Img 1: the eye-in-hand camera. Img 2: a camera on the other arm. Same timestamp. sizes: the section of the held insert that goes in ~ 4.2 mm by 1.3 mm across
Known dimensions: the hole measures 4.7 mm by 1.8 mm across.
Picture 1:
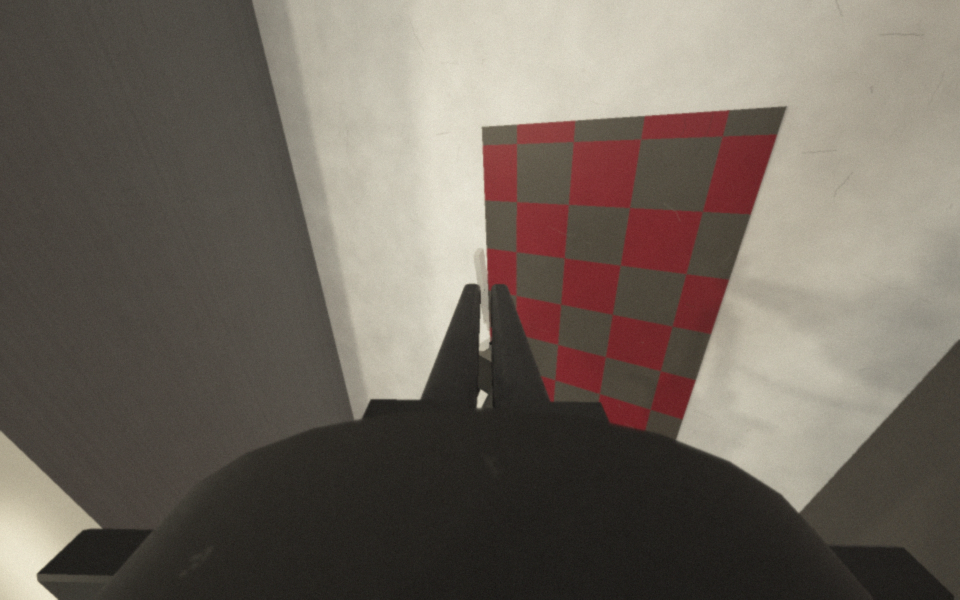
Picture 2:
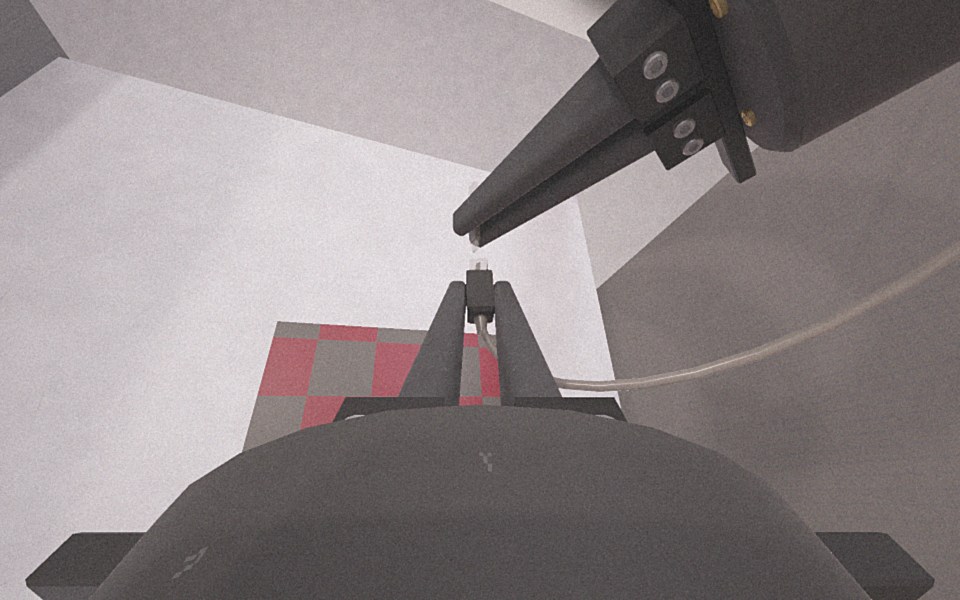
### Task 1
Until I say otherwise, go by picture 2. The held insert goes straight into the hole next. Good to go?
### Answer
Not yet. Tilt the held insert's rear end 9° farther from the camera, pivoting on its tip. Turn it 27° clockwise, as seen from its rear end. Shift the held insert 1 mm right and 1 mm farther from the camera. Then push it straight in.
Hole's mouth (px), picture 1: (492, 341)
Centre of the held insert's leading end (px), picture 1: (489, 327)
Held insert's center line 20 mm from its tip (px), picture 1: (483, 286)
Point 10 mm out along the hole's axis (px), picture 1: (492, 321)
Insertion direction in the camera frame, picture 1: [0.03, 0.89, 0.46]
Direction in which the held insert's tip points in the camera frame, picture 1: [0.13, 0.82, 0.56]
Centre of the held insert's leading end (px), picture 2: (475, 250)
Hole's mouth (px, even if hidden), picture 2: (477, 265)
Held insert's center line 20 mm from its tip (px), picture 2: (473, 211)
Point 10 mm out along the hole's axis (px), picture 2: (476, 246)
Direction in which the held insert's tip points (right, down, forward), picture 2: [0.03, 0.93, -0.36]
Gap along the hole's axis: 7 mm
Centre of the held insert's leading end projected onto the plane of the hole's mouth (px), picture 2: (475, 264)
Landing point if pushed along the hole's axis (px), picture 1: (489, 341)
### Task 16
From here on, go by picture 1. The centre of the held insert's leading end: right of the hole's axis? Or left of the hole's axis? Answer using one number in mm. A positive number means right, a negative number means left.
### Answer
-1
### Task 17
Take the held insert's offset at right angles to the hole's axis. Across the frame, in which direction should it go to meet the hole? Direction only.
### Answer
right
